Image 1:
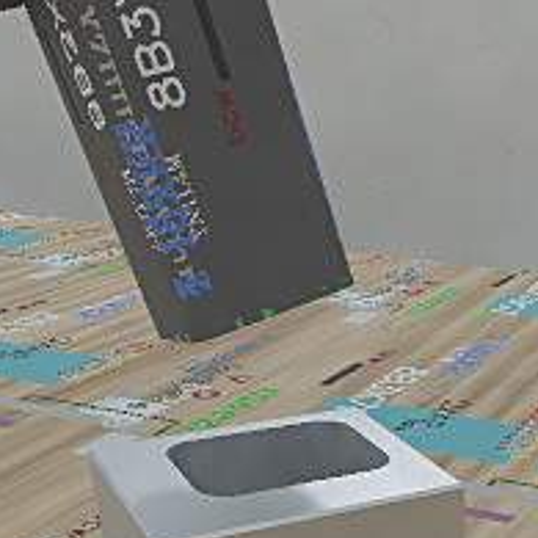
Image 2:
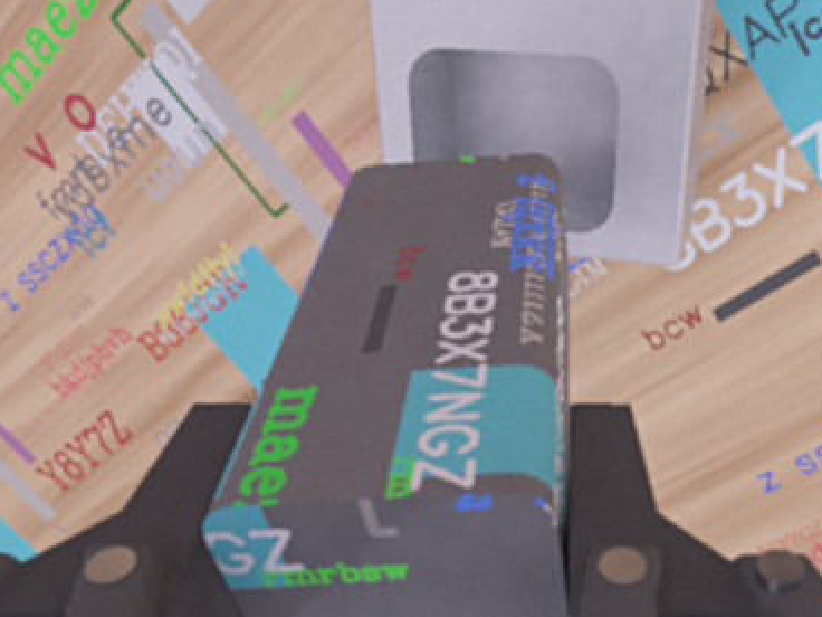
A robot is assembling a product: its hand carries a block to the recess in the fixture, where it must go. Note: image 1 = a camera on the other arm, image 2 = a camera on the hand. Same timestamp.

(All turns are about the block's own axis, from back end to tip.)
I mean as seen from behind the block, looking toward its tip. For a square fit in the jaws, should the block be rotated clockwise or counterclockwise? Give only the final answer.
Clockwise

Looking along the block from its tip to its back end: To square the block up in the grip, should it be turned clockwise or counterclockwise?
Counterclockwise

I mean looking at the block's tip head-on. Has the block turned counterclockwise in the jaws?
No
